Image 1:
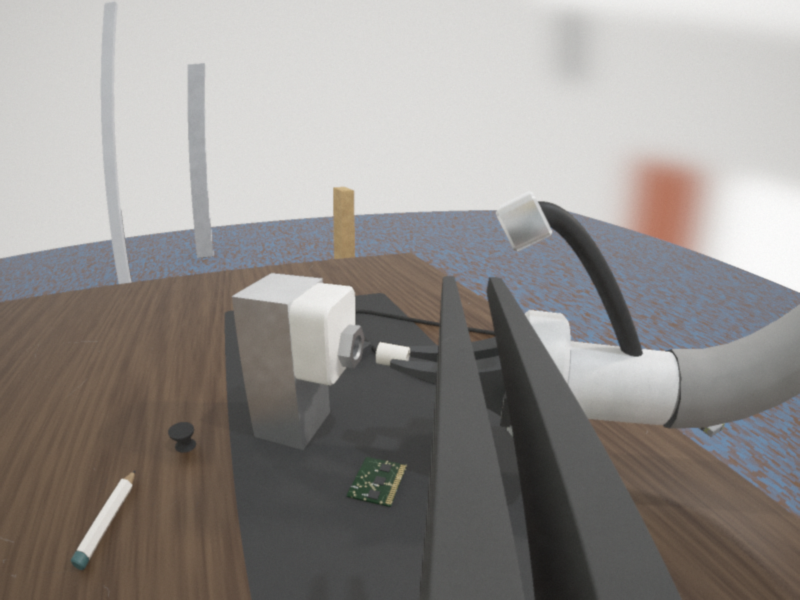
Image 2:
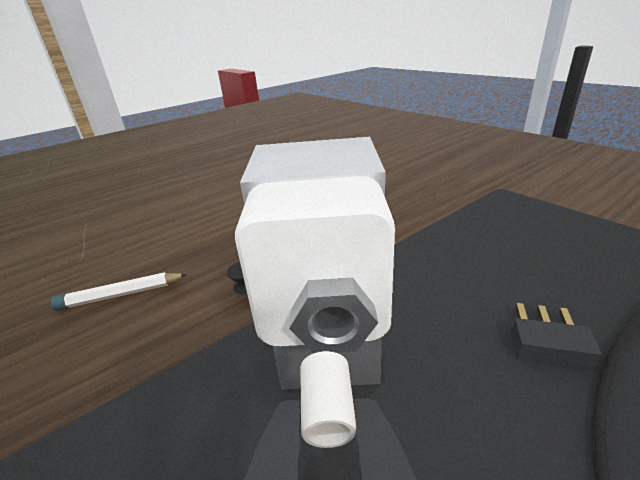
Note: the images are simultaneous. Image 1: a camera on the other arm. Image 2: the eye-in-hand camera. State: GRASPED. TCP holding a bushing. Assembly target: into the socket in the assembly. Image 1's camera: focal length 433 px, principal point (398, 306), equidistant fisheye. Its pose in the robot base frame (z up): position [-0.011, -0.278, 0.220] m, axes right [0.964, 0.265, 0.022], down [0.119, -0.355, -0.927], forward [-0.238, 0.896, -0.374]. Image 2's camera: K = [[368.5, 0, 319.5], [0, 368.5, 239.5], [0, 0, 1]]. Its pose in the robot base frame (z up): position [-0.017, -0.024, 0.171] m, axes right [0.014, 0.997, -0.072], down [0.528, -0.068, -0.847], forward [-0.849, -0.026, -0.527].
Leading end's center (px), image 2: (324, 367)
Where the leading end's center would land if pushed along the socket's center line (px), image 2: (323, 326)
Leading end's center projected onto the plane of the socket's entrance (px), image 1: (355, 349)
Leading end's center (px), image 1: (378, 352)
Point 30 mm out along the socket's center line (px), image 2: (338, 406)
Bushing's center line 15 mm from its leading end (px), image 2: (327, 414)
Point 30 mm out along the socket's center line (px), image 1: (398, 353)

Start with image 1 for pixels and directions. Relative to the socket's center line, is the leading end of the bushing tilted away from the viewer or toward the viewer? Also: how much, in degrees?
3° toward
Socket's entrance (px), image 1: (357, 347)
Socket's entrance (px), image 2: (333, 325)

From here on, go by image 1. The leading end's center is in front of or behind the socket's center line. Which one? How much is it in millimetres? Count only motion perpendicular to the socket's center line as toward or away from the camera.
3.1 mm in front

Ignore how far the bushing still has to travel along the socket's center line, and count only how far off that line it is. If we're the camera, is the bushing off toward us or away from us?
toward us

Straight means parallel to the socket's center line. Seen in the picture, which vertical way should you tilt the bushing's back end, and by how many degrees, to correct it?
Up, 2°
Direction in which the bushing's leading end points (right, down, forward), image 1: [-0.97, -0.16, 0.19]

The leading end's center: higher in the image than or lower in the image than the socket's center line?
Lower

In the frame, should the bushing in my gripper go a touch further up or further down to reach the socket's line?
up
